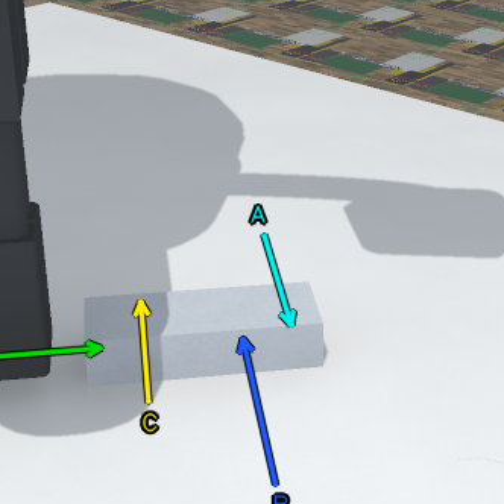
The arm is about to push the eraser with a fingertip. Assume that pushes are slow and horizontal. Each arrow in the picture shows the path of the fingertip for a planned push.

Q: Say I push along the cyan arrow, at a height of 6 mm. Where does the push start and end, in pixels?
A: From (264, 235) to (291, 324)

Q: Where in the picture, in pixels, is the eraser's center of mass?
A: (203, 331)

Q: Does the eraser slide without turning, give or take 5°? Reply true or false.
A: false
